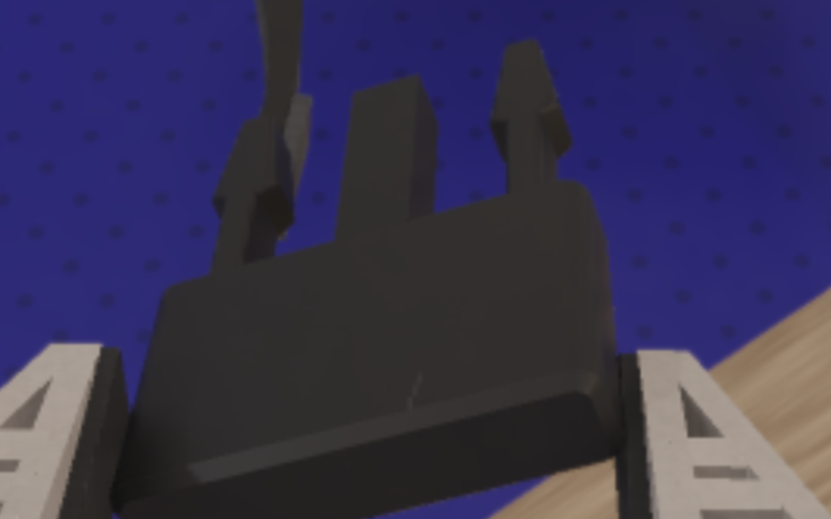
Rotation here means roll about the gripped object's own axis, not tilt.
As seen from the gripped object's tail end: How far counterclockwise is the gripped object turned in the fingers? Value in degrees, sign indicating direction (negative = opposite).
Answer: +19
